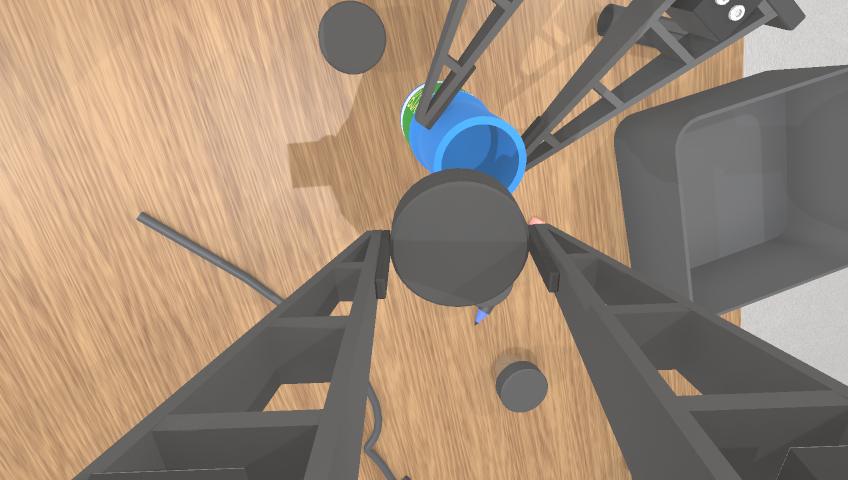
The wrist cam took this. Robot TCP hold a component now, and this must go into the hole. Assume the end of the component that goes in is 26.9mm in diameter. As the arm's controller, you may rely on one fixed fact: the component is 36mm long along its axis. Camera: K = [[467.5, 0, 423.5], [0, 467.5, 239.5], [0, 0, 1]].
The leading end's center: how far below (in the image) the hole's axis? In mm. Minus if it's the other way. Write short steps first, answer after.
Leading end at (451, 201), hole at (480, 164)
Gap along the axis ≈ 8.3 mm
Pushed straight in, it lands at (446, 193)
Its miss has a component of 27.3 px toward the bottom of the picture
Scale that way ≈ 2.75 px/mm
Offset = 27.3 / 2.75 = 9.9 mm
=> 9.9
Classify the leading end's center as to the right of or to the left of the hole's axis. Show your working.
Leading end at (451, 201), hole at (480, 164)
Gap along the axis ≈ 8.3 mm
Pushed straight in, it lands at (446, 193)
Its miss has a component of 33.2 px to the left
Scale that way ≈ 2.8 px/mm
Offset = 33.2 / 2.8 = 11.9 mm
=> left
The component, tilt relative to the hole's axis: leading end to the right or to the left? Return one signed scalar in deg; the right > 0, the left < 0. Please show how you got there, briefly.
Leading end at (451, 201)
30 mm back along its center line: (458, 240)
If it were straight, that would be at (473, 238)
The difference has a component of 14.5 px to the left
At about 3.51 px/mm, that's 14.5 / 3.51 = 4.1 mm
Its back end leans asin(4.1 / 30) = 8° that way, so its leading end points to the right
=> 8
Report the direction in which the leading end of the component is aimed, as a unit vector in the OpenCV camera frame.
[-0.01, -0.43, 0.90]
